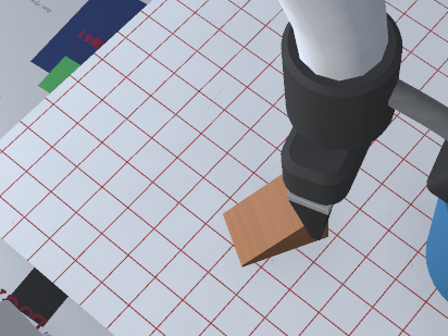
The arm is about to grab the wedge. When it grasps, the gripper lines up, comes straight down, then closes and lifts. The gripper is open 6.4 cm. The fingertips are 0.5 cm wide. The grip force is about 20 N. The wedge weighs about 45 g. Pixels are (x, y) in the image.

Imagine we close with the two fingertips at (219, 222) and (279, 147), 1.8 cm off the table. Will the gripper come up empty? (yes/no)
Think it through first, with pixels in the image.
Way in: clear.
Between the pads: nothing. They close 0.3 cm to the side of it.
Answer: yes
